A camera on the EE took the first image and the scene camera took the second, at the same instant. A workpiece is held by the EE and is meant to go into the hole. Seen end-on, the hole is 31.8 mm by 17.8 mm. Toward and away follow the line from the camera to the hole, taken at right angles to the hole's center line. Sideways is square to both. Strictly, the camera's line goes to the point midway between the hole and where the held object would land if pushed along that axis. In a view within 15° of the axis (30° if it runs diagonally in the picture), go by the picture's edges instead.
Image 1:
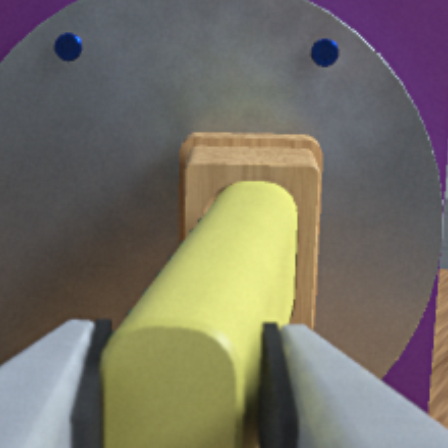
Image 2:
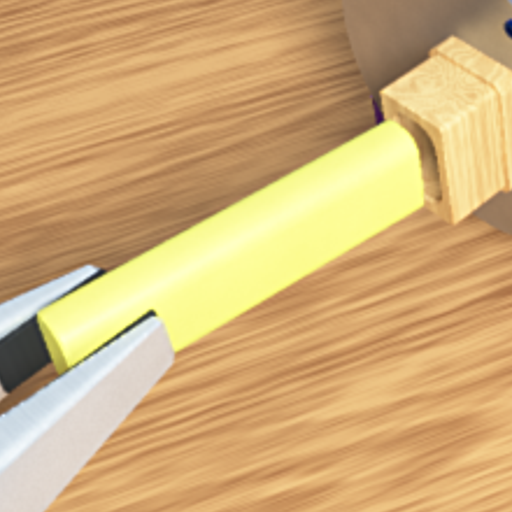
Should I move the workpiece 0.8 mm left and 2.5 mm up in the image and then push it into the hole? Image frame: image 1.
Not yet. That move goes the wrong way. Swing the workpiece's tail end 6 degrees right, pivoting on its tip. Move the workpiece 0.8 mm left and 2.5 mm down in the image. Then guide it straight in.
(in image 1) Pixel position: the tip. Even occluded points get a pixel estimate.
(253, 256)
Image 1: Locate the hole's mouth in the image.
(249, 262)
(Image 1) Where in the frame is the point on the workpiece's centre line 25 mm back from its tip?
(241, 283)
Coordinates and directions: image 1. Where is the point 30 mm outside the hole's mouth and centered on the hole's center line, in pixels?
(251, 300)
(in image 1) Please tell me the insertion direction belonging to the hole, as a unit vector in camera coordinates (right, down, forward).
[0.04, -0.28, 0.96]
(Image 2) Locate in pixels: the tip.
(406, 163)
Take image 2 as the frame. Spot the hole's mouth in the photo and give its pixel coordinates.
(417, 159)
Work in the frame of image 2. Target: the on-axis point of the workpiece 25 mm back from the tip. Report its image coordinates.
(336, 202)
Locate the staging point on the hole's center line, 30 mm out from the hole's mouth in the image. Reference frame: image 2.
(341, 213)
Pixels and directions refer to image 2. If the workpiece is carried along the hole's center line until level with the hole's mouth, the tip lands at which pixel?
(418, 154)
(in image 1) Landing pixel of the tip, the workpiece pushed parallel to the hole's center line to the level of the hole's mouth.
(253, 250)
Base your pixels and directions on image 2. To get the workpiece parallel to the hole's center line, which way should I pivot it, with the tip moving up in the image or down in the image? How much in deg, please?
6 degrees up
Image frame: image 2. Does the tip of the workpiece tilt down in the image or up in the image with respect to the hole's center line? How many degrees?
6 degrees down
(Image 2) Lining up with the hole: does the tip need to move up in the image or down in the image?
down
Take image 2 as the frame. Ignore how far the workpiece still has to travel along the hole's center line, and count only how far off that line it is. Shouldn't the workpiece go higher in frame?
No
